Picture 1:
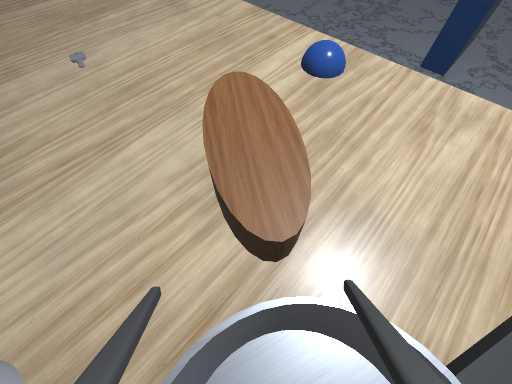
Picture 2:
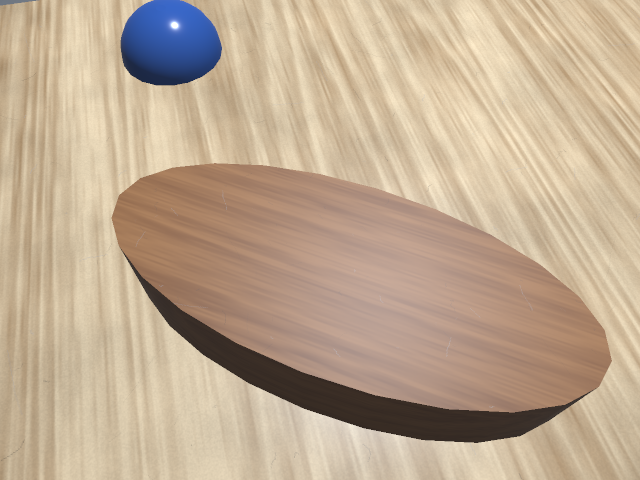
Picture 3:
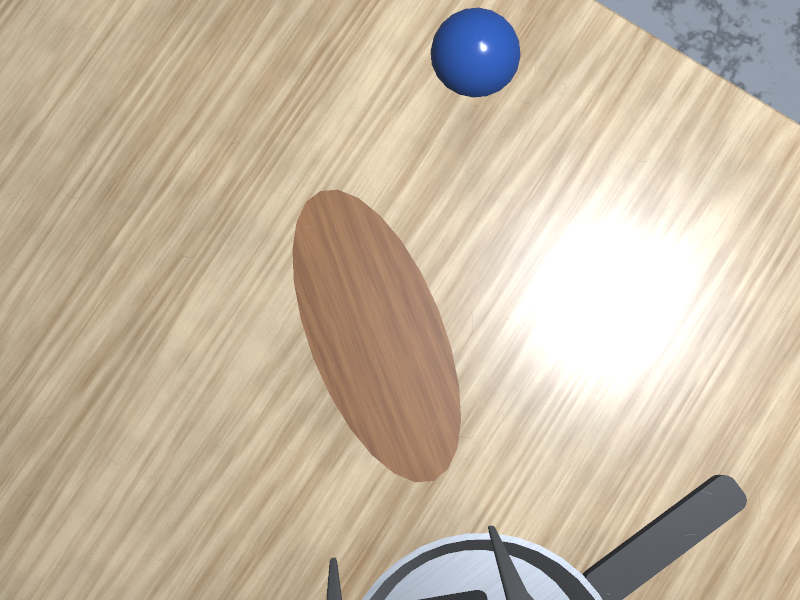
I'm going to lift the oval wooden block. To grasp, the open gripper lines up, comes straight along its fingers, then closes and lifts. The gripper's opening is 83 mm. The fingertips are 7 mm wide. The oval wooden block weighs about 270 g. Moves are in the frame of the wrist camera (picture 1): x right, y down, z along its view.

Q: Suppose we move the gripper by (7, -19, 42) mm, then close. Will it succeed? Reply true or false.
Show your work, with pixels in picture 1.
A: Open fingertips: (198, 233) and (331, 229)
Their height above the table: 39 mm
Way in: clear.
The fingers overlap it by 7 mm from their tips.
They meet a corner or a slope.
That's too steep for friction to hold.
Answer: false
